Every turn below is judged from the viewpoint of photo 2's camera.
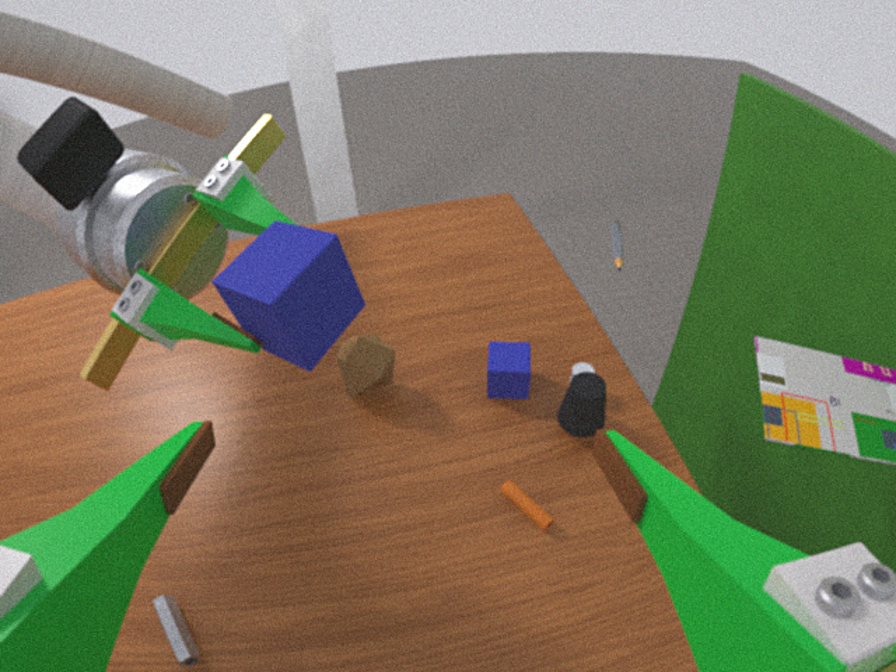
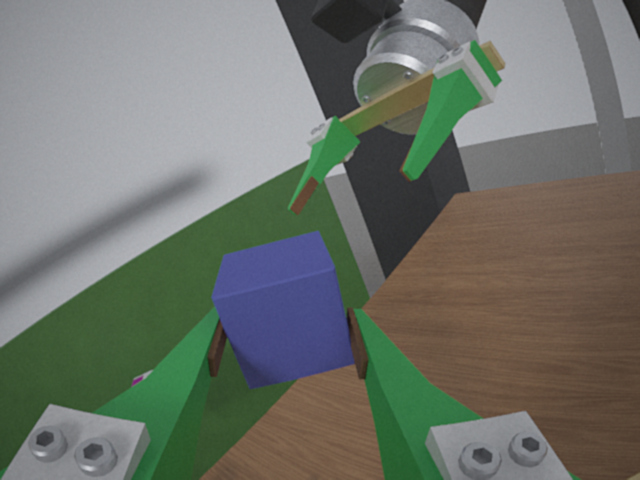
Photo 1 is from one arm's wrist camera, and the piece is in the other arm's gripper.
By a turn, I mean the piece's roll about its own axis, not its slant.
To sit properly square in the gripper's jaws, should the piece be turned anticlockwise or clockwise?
Clockwise
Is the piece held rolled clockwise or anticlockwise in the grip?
Anticlockwise
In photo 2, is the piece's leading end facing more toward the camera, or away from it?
Away
